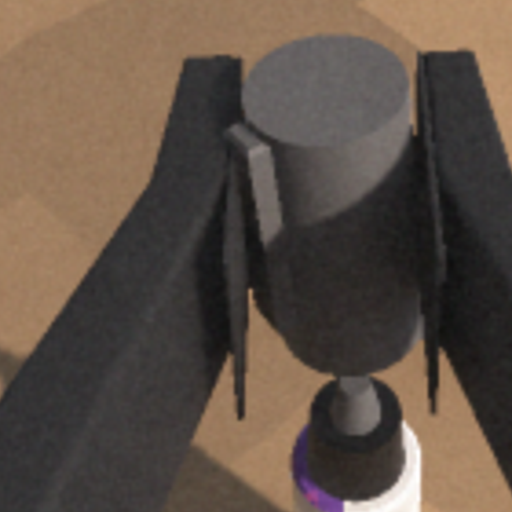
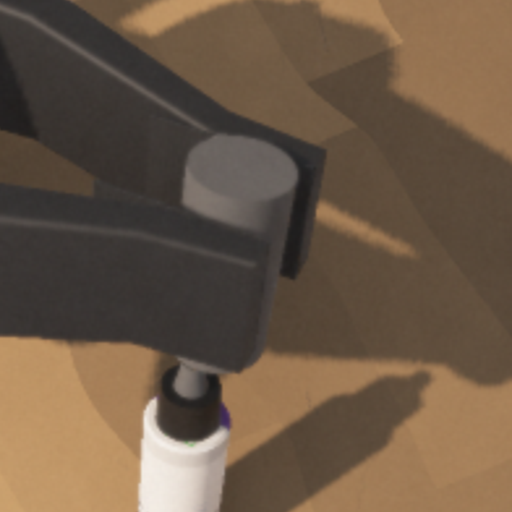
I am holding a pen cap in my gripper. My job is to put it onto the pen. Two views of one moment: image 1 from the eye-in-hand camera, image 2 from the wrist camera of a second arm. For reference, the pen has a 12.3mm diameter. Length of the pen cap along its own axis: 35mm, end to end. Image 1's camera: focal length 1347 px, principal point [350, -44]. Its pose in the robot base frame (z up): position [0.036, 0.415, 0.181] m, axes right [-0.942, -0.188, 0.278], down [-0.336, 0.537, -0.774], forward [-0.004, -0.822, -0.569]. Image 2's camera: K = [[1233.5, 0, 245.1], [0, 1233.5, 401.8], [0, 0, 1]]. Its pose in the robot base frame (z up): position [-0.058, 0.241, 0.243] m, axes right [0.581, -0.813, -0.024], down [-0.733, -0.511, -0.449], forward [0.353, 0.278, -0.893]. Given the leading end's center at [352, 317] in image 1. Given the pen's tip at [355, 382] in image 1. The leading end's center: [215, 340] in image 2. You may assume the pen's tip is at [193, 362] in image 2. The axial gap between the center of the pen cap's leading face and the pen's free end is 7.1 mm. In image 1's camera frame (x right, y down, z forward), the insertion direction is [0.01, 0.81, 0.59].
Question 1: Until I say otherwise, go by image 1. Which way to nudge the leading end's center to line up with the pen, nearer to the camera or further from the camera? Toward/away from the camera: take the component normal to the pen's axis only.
nearer
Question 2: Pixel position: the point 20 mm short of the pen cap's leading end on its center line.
[338, 195]
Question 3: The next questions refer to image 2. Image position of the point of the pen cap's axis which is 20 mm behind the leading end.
[230, 248]
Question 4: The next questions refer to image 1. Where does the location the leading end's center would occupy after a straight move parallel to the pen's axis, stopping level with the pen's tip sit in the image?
[353, 356]
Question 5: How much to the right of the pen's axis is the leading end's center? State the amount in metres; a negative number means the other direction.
0.000
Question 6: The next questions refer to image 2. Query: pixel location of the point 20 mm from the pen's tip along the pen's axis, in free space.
[201, 279]
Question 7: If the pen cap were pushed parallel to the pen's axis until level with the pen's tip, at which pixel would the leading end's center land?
[212, 369]
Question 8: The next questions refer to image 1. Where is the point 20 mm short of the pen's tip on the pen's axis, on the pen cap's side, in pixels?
[354, 266]
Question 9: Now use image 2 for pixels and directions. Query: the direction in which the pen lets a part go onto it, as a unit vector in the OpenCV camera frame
[-0.10, 0.66, 0.74]
